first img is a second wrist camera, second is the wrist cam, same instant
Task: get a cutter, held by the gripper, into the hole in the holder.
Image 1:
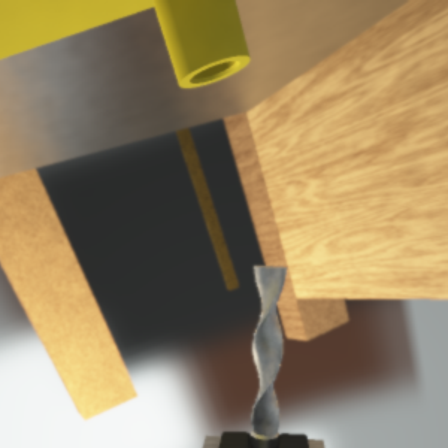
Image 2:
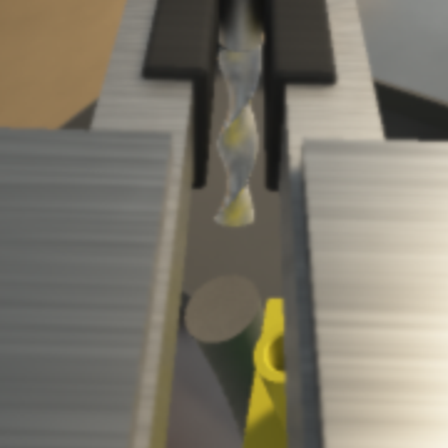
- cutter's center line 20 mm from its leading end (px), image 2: (237, 133)
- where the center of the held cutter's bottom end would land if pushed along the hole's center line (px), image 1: (215, 74)

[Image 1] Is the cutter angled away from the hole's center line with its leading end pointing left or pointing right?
right

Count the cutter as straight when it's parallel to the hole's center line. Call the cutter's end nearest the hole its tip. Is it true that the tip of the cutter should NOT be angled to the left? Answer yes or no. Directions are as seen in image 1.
no
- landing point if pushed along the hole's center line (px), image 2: (286, 342)
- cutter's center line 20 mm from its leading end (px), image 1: (267, 358)
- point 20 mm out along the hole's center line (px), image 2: (257, 281)
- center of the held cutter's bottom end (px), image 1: (270, 266)
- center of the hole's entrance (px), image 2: (286, 350)
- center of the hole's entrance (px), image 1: (214, 72)
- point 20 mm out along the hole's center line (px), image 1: (249, 193)
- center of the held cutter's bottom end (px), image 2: (234, 219)

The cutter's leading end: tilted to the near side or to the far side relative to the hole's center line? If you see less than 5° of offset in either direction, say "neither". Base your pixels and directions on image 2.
far side

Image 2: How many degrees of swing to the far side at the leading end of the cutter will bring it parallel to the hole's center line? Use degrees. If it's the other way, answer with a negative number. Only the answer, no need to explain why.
-6
